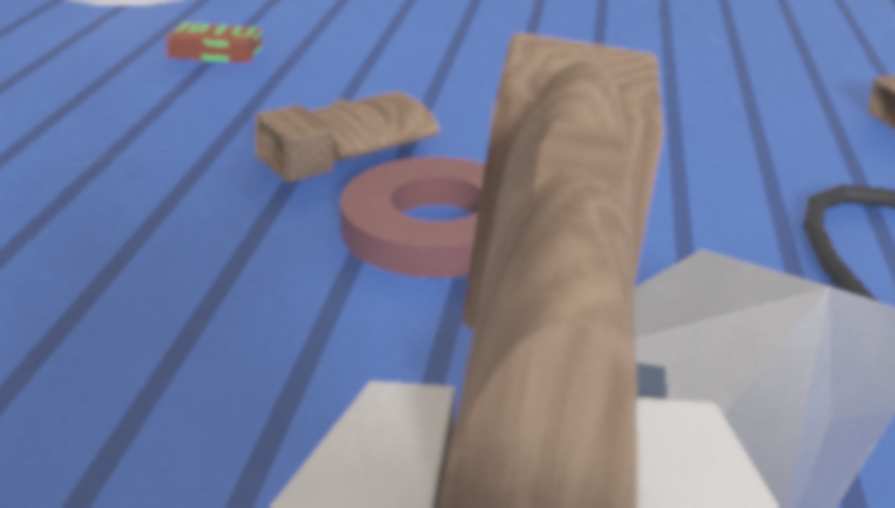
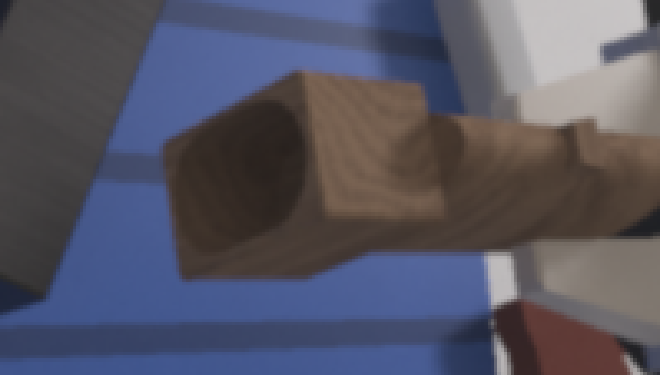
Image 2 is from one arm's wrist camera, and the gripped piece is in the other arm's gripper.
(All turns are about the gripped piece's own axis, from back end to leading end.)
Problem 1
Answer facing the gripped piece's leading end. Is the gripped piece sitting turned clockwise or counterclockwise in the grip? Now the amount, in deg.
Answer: 5° counterclockwise

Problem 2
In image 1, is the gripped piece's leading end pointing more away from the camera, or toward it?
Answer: Away
